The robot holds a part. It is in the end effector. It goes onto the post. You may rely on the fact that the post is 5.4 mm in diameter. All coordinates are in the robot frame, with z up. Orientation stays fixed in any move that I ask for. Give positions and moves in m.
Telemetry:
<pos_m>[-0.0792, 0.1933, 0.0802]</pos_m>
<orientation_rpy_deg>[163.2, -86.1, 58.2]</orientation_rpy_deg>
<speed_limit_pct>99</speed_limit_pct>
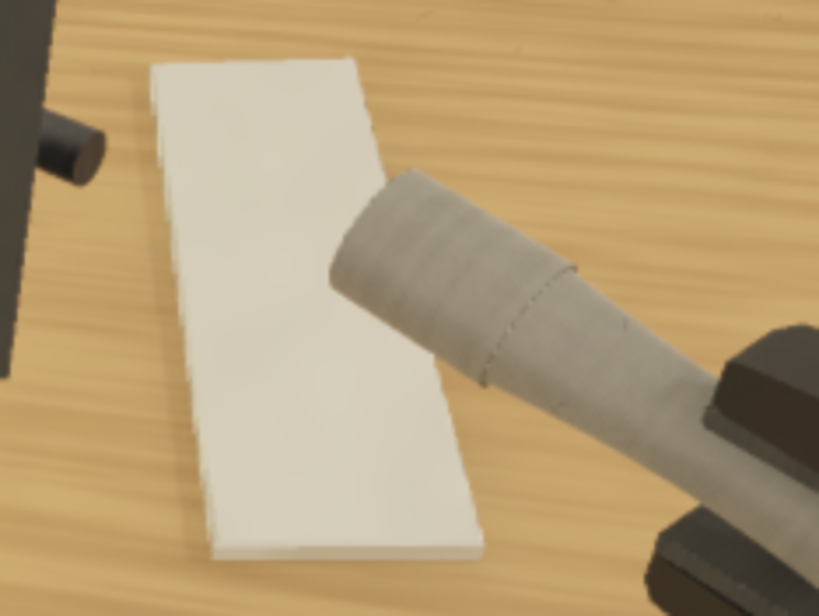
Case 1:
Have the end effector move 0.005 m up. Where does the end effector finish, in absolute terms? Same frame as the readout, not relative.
[-0.0792, 0.1933, 0.0852]
